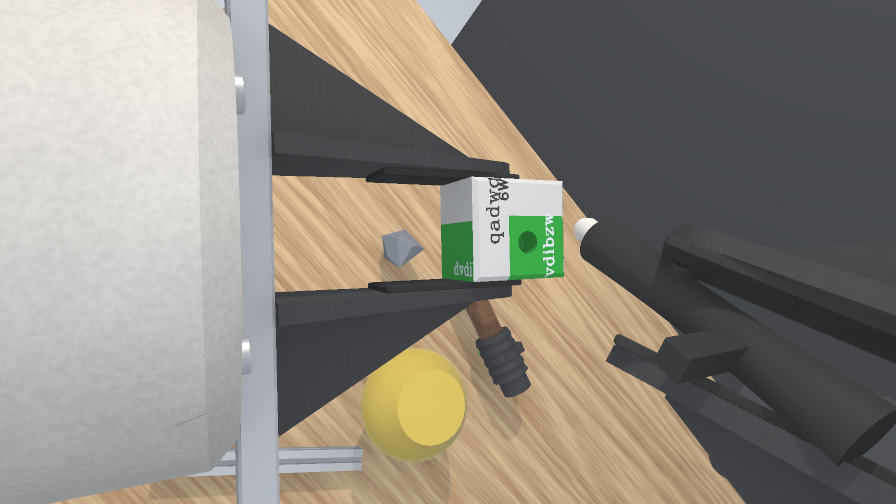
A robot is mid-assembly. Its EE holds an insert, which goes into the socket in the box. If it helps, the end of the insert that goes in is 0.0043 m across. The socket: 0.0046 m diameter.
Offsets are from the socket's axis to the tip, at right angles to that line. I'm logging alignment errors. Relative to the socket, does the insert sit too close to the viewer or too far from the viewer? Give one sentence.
It sits too close to the viewer.
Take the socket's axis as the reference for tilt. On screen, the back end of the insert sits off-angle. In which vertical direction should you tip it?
Up
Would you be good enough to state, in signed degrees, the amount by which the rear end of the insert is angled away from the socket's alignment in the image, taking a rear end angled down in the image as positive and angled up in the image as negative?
+30°
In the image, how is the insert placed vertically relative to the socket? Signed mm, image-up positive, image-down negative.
+2.4 mm
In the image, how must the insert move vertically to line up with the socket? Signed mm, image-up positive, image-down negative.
-2.4 mm
